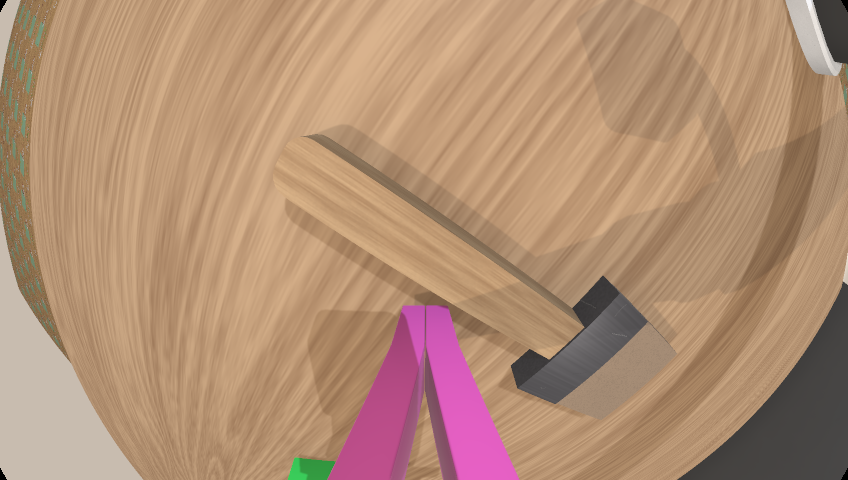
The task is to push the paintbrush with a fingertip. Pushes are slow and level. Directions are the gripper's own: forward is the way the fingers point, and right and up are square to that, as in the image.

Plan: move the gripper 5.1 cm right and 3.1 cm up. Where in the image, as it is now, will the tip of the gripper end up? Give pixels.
(582, 250)

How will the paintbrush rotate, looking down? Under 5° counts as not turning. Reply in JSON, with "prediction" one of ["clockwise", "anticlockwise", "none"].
{"prediction": "clockwise"}
